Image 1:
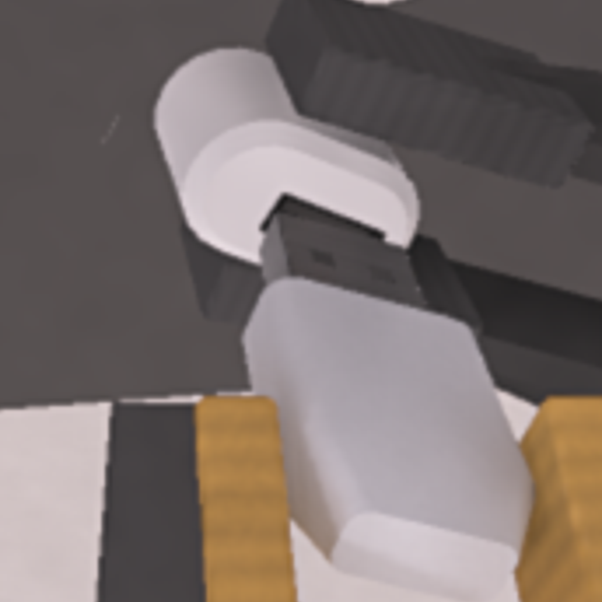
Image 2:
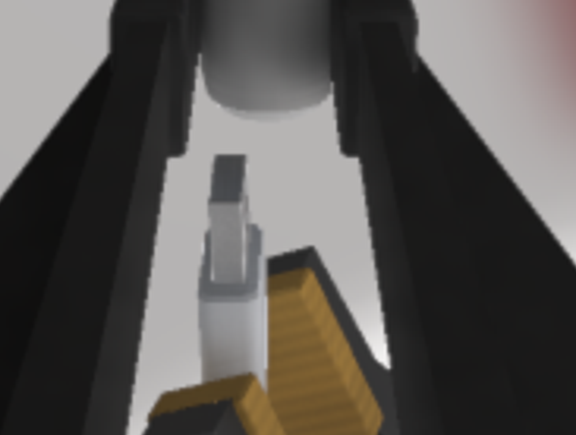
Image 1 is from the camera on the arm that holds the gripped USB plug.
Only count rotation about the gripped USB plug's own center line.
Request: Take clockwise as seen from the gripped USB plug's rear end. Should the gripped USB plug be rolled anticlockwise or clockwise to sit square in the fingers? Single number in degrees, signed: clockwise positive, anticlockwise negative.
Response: -17
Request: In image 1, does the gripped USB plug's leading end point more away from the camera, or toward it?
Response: away
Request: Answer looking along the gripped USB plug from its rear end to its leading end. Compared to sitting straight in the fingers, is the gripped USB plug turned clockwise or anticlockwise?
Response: clockwise
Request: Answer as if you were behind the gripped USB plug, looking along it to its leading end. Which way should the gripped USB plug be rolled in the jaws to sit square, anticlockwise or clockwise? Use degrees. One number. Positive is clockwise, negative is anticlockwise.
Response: -17
